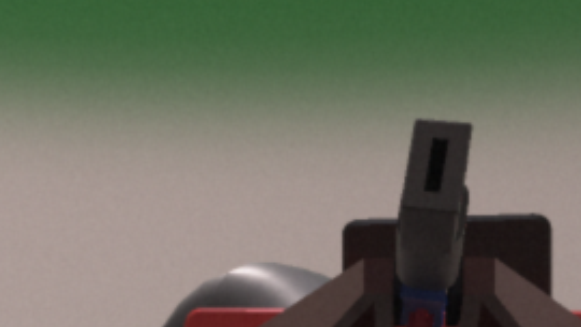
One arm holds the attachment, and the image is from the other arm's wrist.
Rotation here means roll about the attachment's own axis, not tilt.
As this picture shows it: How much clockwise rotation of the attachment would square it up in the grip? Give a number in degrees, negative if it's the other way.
-7.6

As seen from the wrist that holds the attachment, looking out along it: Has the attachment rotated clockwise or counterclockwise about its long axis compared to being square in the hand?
Counterclockwise

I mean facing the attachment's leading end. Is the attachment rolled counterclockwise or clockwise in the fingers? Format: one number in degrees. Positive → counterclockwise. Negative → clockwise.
-7.6

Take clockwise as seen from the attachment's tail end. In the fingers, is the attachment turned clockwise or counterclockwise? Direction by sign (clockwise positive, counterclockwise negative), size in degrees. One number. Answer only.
-7.6
